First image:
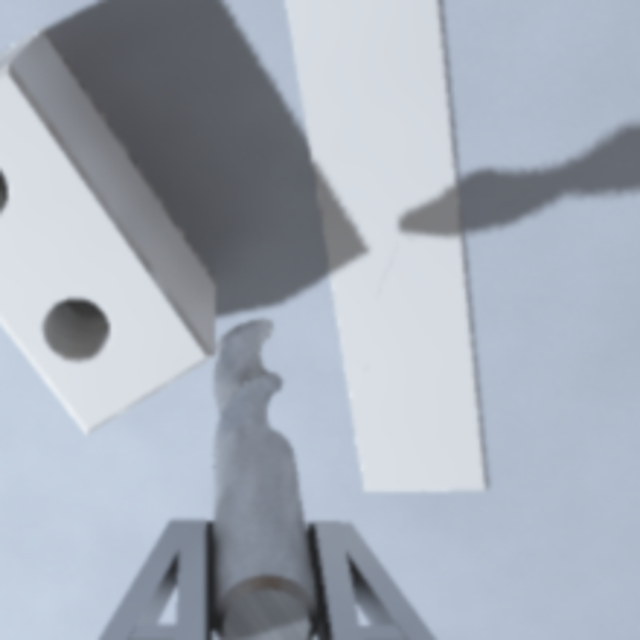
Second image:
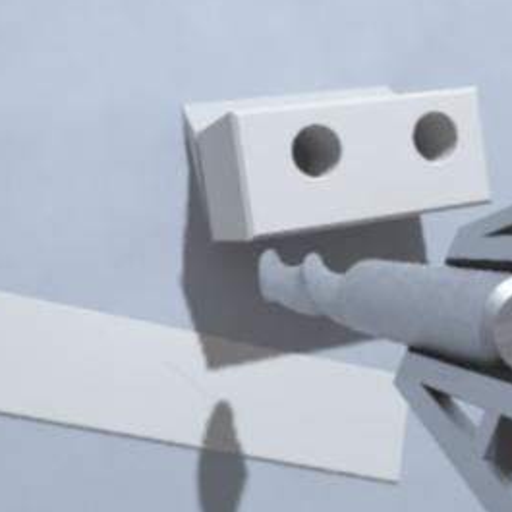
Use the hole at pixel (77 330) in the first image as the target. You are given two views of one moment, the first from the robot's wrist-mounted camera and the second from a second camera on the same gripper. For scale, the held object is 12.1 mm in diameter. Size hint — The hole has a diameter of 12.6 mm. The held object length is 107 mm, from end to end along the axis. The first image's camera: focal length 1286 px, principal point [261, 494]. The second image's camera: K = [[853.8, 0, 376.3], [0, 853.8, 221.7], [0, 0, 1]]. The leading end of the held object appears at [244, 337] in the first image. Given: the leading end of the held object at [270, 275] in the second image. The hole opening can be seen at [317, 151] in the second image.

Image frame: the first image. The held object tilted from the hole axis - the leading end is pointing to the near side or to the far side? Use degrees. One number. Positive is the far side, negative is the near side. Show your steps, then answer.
Leading end at [244, 337]
50 mm back along its center line: [252, 436]
If it were straight, that would be at [251, 446]
The difference has a component of 9.6 px to the near side
At about 5.96 px/mm, that's 9.6 / 5.96 = 1.6 mm
Its back end leans asin(1.6 / 50) = 2° that way, so its leading end points to the far side
Answer: 2

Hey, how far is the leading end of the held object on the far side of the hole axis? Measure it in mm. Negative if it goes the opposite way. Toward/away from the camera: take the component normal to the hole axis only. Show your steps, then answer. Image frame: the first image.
The first image: leading end at [244, 337], hole at [77, 330]
The second image: leading end at [270, 275], hole at [317, 151]
Let g be the gap along the axis, d the offset away from the first image's camera, and s the offset to the right in the first image
s ≈ 31.7 mm
In the first image it looks -7.7 mm out along the axis: 0.34 g + 0.92 d - 0.17 s = -7.7
In the second image it looks -18.6 mm out along the axis: 0.31 g - 0.61 d - 0.73 s = -18.6
Solving: g = 5.6 mm, d = -4.6 mm
Answer: -4.6

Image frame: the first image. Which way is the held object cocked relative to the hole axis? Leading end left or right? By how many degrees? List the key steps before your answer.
Leading end at [244, 337]
50 mm back along its center line: [252, 436]
If it were straight, that would be at [251, 446]
The difference has a component of 0.9 px left
At about 6.48 px/mm, that's 0.9 / 6.48 = 0.1 mm
Its back end leans asin(0.1 / 50) = 0° that way
Answer: 0°
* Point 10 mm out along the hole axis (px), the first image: [72, 347]
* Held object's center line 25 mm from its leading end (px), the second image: [304, 282]
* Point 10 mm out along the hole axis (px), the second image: [330, 147]
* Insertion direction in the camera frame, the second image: [-0.36, 0.01, 0.93]
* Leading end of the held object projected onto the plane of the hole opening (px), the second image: [264, 274]
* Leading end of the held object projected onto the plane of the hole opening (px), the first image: [244, 327]

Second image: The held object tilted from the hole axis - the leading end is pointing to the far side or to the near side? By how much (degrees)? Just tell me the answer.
2° to the near side

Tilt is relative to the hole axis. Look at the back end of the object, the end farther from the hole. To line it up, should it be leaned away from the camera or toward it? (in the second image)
Toward it
